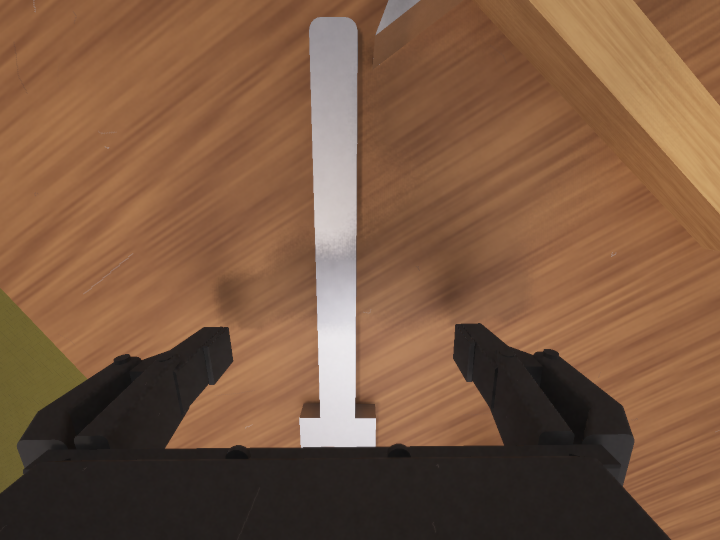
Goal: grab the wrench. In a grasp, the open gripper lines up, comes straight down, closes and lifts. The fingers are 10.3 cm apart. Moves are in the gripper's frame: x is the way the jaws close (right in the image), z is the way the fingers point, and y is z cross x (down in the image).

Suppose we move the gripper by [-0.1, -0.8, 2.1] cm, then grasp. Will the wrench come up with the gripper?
Yes

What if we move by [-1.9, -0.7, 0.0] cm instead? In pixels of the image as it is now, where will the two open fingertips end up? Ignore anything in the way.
[189, 331] and [413, 328]
